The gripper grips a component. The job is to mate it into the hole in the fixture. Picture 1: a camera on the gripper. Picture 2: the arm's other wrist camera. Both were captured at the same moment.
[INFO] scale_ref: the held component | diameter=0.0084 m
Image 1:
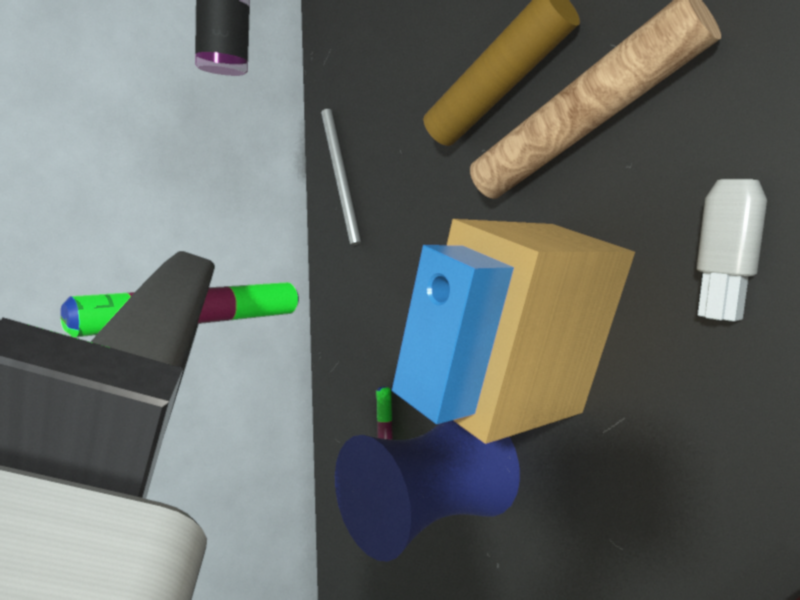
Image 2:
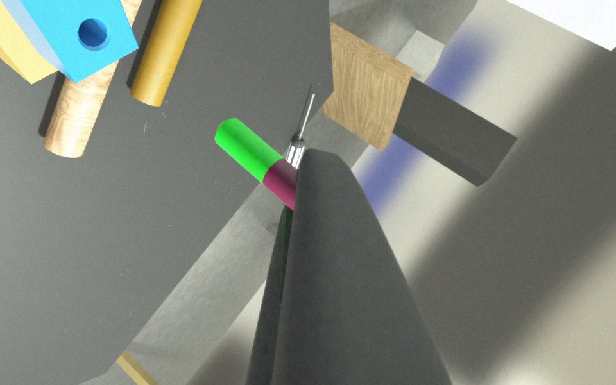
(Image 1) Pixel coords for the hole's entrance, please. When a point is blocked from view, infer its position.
[438, 289]
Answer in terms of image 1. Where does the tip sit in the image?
[292, 297]
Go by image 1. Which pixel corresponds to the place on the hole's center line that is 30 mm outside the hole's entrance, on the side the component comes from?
[364, 293]
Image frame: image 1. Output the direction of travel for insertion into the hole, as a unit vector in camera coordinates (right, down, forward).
[0.75, -0.05, 0.66]
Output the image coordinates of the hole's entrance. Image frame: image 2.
[95, 34]
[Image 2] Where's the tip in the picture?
[224, 128]
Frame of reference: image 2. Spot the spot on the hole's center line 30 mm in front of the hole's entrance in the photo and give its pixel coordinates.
[163, 83]
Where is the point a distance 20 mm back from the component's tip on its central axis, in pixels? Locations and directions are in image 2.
[277, 174]
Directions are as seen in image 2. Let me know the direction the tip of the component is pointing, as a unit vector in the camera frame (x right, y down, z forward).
[-0.74, -0.63, 0.25]
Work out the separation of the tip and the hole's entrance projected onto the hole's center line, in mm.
54.0 mm
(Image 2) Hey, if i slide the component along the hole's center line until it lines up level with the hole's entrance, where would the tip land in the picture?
[95, 34]
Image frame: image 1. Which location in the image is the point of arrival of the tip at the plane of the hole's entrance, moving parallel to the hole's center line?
[438, 289]
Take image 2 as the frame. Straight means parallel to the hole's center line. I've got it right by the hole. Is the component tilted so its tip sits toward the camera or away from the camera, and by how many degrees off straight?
Tip away from the camera, 2°
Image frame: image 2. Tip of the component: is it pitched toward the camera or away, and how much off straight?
Away, 2°
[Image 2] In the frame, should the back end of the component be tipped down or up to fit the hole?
up
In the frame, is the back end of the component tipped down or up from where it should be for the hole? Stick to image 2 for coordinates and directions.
down
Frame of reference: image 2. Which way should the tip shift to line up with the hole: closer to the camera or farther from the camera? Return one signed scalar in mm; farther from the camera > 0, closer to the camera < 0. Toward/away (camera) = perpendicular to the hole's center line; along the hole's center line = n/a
0.0
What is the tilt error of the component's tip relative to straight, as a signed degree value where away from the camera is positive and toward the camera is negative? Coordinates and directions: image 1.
+4°
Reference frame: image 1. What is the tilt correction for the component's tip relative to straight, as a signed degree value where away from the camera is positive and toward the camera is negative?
-4°
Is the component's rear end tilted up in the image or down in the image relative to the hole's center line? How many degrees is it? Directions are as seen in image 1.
down, 1°
